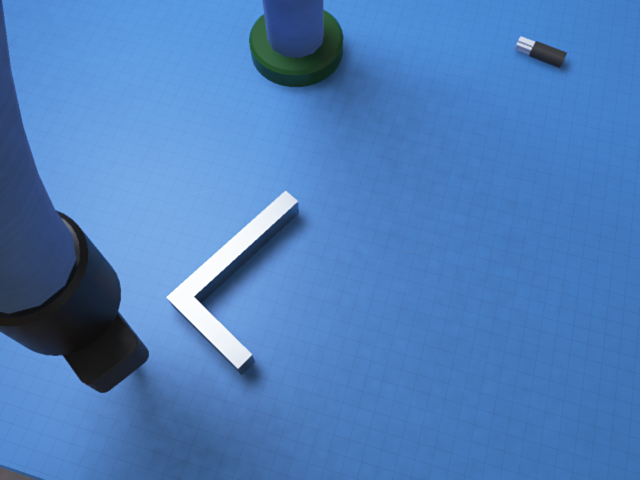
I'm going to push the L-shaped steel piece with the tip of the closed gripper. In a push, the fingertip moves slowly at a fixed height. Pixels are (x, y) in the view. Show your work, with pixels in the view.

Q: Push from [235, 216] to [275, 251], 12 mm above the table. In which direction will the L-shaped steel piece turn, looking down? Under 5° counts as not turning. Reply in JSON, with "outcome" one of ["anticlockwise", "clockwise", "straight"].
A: Center of mass: [230, 279]
Looking along the push, its line passes 41 mm left of the center of mass.
Pushing on the left turns it clockwise.
Answer: {"outcome": "clockwise"}
